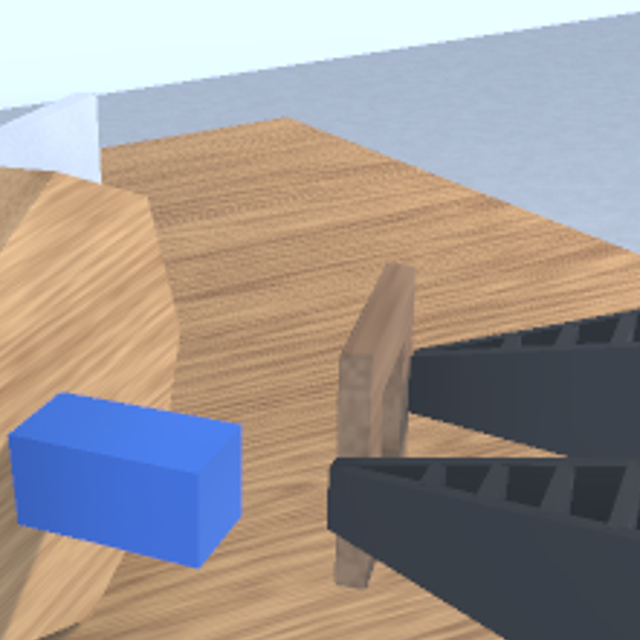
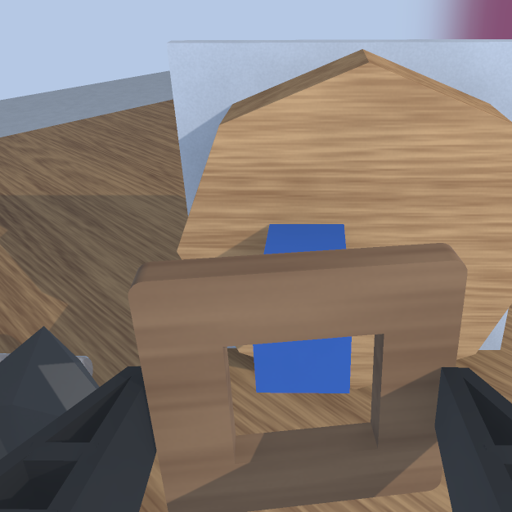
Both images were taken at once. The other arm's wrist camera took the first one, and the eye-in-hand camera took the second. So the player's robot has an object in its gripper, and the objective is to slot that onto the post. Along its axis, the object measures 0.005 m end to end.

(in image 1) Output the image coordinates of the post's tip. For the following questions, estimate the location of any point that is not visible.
(220, 496)
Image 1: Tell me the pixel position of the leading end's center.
(361, 421)
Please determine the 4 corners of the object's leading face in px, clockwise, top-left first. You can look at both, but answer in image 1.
(387, 260), (379, 470), (334, 590), (338, 356)
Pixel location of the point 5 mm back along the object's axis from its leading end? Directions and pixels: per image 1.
(389, 423)
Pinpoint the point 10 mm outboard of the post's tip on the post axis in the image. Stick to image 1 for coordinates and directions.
(266, 506)
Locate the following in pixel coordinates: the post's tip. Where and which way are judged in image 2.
(302, 357)
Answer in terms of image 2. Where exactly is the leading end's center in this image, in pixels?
(302, 376)
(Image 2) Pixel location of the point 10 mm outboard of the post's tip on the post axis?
(300, 390)
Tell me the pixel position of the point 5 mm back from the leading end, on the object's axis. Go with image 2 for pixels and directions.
(305, 399)
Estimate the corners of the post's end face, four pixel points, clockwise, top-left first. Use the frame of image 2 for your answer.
(250, 317), (352, 318), (349, 393), (256, 392)
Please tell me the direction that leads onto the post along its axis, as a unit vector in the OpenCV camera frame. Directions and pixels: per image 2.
[0.02, -0.42, 0.91]
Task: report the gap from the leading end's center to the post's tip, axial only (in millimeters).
27.8 mm
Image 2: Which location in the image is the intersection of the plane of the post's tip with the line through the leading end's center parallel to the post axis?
(307, 277)
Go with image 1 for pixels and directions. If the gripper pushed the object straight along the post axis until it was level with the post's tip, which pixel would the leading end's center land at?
(223, 397)
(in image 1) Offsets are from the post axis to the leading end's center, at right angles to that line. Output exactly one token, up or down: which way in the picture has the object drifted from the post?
up
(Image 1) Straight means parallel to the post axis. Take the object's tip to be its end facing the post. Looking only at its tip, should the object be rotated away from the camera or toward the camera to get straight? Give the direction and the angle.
Away from the camera, 5°
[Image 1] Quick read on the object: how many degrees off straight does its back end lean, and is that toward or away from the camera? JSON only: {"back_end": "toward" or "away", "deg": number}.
{"back_end": "away", "deg": 5}
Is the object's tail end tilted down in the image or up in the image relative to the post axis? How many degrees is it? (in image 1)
up, 5 degrees
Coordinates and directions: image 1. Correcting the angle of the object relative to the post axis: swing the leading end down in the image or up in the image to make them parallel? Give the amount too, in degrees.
up, 5 degrees
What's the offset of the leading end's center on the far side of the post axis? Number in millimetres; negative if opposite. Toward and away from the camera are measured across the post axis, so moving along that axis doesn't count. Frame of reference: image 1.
-9.9
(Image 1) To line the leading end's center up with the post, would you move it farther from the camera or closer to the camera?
farther
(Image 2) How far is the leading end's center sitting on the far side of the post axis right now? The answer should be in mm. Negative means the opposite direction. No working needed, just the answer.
-21.9
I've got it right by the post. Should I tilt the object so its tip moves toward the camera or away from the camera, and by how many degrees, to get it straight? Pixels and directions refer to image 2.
Tip toward the camera, 2°
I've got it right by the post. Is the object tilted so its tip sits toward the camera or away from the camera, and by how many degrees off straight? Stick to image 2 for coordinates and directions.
Tip away from the camera, 2°
